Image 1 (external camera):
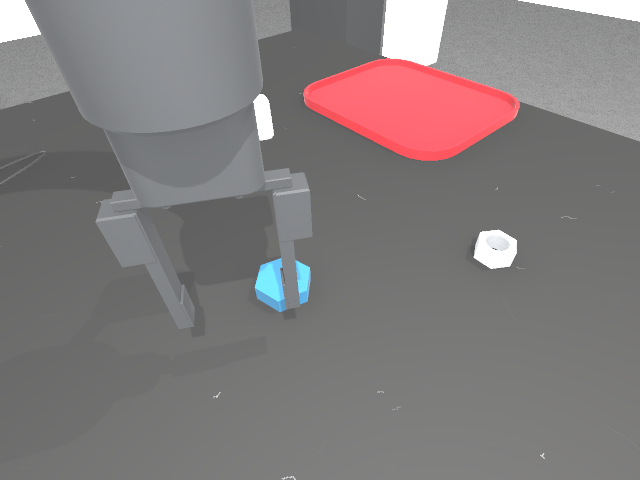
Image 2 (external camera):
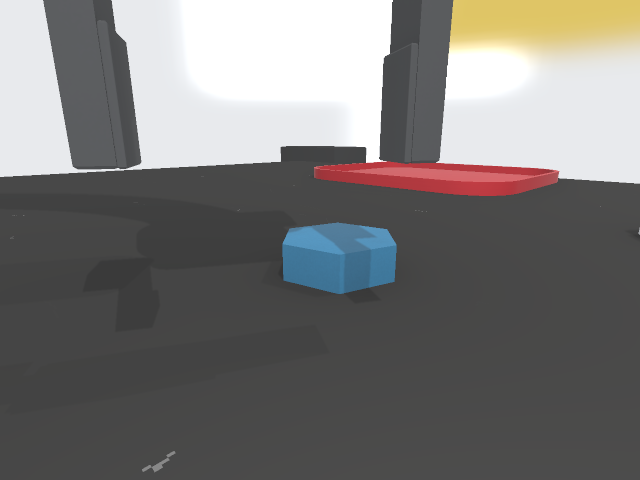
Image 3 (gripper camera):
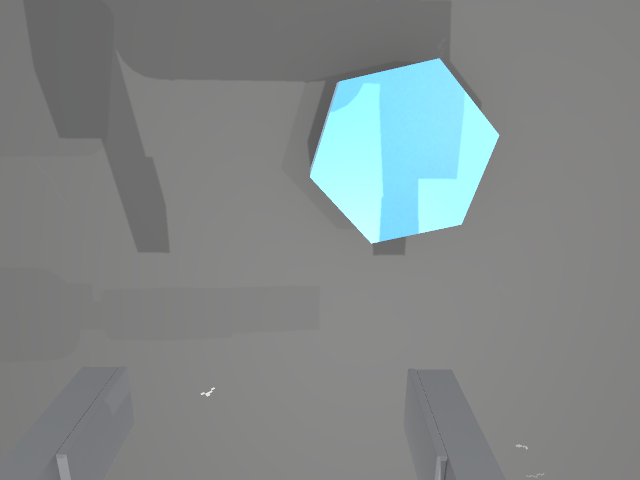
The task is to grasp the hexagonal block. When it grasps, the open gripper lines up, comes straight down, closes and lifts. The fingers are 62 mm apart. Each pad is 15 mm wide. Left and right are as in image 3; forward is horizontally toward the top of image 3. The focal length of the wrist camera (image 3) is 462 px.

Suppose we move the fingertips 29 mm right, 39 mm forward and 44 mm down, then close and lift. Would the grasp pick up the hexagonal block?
Yes.

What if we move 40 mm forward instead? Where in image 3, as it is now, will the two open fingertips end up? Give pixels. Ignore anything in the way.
[107, 223] and [416, 226]
